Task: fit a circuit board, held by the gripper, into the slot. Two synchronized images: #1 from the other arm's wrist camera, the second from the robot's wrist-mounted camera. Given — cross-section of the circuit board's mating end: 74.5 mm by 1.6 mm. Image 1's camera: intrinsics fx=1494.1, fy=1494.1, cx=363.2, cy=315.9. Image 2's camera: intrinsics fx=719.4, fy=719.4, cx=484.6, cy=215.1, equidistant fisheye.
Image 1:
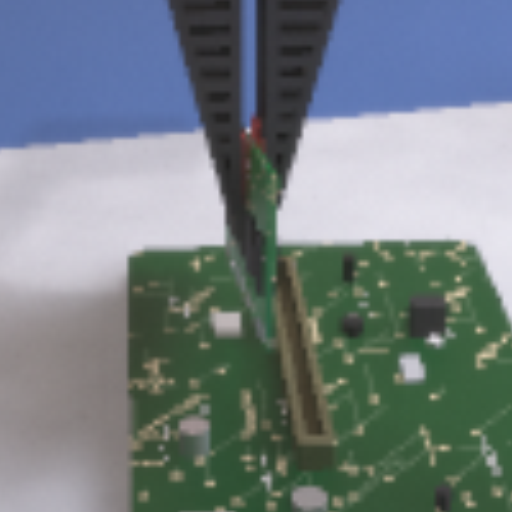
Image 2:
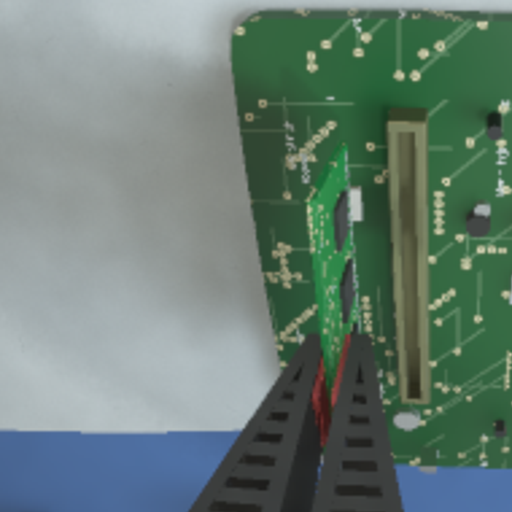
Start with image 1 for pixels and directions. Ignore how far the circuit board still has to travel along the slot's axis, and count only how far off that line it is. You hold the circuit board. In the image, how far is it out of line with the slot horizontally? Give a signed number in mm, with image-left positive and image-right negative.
+10.8 mm

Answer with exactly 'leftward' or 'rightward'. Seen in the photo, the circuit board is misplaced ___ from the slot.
leftward

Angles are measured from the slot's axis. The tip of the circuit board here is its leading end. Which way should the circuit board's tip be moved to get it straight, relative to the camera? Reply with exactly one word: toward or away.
away

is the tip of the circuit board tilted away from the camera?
no
